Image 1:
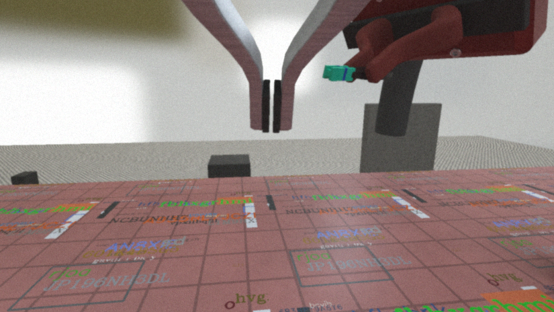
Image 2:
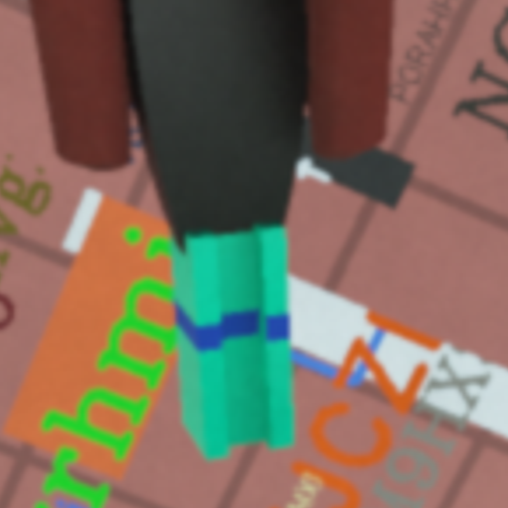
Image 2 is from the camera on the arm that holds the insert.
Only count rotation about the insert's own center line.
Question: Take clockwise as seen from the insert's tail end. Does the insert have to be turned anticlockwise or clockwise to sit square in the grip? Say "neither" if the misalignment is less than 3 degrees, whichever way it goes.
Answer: clockwise

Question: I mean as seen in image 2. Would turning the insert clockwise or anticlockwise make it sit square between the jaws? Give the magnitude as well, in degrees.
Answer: clockwise, 14 degrees

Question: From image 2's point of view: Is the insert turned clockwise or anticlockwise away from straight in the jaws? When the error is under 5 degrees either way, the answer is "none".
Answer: anticlockwise

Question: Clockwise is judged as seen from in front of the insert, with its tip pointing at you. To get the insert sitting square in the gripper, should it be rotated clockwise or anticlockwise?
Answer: anticlockwise
